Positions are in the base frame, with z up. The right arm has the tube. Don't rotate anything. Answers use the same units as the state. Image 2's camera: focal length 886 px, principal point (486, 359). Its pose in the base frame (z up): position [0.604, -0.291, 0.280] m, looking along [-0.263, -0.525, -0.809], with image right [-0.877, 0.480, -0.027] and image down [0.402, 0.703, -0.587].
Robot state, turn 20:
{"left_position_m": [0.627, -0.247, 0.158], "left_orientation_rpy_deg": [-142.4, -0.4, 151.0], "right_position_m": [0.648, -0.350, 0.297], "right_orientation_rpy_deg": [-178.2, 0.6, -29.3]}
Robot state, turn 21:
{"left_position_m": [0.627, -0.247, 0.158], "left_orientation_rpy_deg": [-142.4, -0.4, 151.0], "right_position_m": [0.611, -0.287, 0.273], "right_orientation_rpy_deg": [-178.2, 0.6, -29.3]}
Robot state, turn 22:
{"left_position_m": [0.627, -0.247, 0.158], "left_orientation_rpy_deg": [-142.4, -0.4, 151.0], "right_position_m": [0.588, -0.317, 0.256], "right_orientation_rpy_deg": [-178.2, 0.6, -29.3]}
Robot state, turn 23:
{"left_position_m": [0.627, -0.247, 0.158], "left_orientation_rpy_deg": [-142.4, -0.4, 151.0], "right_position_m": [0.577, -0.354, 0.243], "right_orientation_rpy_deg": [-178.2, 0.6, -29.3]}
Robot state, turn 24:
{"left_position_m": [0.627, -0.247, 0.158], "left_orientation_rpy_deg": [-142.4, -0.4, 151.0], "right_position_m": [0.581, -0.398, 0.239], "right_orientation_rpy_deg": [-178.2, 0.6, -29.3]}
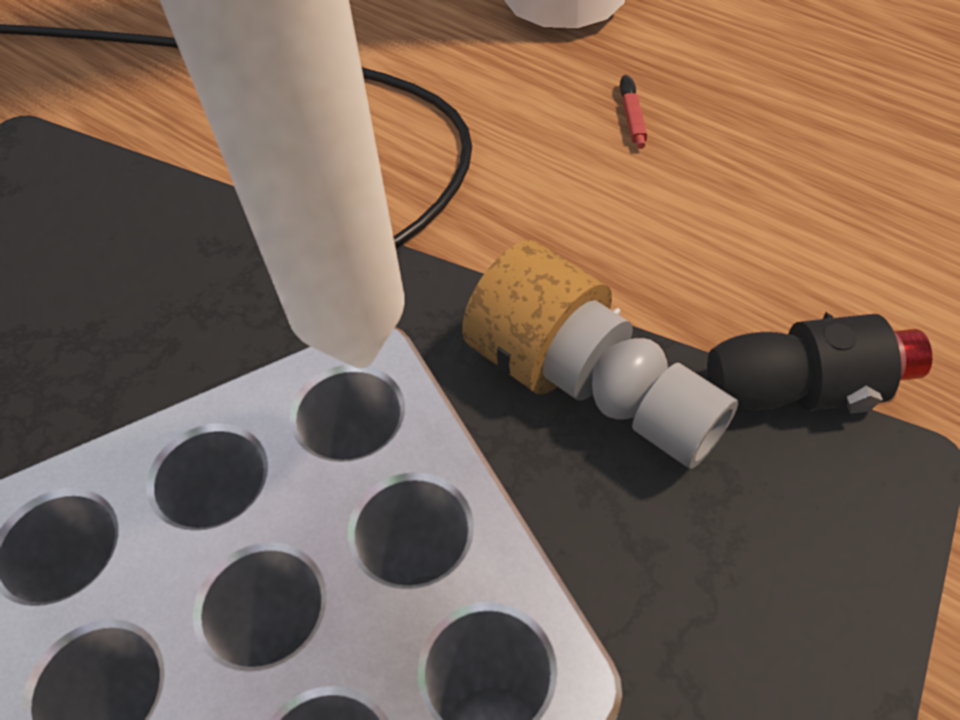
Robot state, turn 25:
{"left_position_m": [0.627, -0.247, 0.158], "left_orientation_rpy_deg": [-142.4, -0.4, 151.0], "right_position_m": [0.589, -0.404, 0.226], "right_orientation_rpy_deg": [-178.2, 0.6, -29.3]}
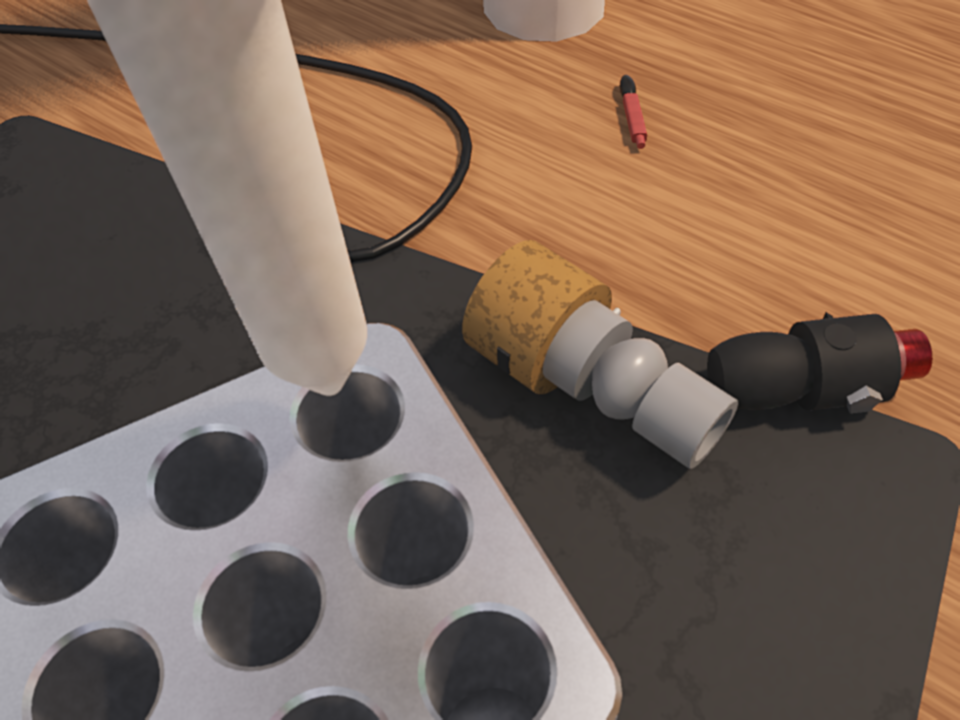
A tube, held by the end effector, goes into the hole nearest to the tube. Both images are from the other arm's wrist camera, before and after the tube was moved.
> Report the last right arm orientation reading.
[-178.2, 0.6, -29.3]

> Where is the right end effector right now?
[0.589, -0.404, 0.226]

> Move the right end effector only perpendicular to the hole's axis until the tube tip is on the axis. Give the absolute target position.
[0.587, -0.406, 0.226]
